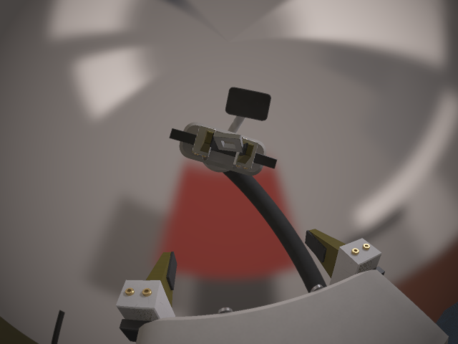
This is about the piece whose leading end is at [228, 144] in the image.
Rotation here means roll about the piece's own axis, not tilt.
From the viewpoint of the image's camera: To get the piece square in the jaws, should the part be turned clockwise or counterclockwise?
clockwise
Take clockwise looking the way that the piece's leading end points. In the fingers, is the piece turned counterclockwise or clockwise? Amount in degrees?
clockwise, 21 deg
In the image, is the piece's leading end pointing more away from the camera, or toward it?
toward
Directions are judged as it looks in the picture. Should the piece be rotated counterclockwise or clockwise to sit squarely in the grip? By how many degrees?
clockwise, 21 deg
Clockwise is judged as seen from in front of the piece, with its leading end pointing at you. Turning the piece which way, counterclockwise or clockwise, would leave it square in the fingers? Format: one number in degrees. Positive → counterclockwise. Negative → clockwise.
-21
